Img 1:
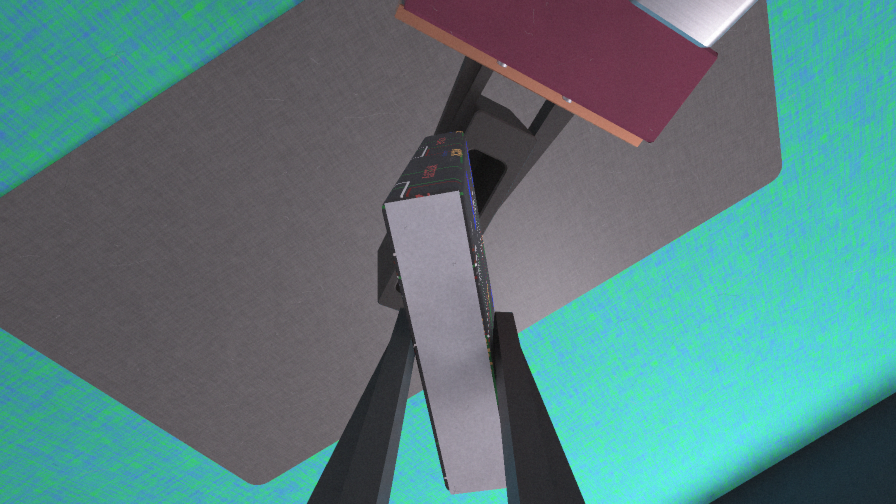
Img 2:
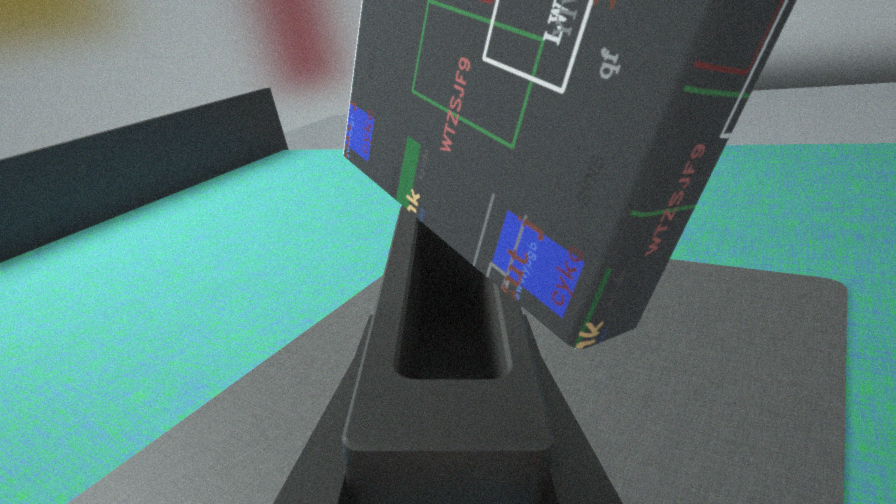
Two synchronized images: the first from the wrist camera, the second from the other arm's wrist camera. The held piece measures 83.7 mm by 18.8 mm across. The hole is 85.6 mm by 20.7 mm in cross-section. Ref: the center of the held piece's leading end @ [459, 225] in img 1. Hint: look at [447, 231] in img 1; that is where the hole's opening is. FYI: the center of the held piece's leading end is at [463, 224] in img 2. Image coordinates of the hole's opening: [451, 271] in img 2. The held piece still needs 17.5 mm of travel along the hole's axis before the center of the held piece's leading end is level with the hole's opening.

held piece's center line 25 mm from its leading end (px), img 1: [458, 242]
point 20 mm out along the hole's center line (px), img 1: [453, 250]
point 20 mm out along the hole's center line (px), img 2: [451, 196]
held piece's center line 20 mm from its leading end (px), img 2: [485, 138]
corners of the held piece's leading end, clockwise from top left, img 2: [339, 153], [399, 152], [642, 326], [576, 354]
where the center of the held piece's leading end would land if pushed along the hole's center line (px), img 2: [462, 293]
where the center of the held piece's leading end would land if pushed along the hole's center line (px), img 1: [454, 209]
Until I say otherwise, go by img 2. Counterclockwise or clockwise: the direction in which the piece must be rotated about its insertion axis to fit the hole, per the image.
clockwise
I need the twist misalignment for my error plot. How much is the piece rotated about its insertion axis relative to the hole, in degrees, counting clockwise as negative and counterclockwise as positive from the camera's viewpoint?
37°
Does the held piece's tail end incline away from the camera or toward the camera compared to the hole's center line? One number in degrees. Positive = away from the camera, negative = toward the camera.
-5
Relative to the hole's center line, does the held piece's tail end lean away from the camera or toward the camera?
toward
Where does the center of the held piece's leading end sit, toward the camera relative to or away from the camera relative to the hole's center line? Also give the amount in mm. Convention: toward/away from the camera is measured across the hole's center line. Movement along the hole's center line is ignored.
11.9 mm toward
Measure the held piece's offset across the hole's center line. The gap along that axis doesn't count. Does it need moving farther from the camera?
Yes.
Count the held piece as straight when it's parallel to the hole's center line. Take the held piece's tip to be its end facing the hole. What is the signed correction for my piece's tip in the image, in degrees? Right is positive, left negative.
12°
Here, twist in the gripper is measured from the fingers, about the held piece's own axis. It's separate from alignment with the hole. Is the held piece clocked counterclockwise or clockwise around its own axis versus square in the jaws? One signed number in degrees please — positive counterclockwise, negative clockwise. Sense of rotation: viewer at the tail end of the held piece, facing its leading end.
12
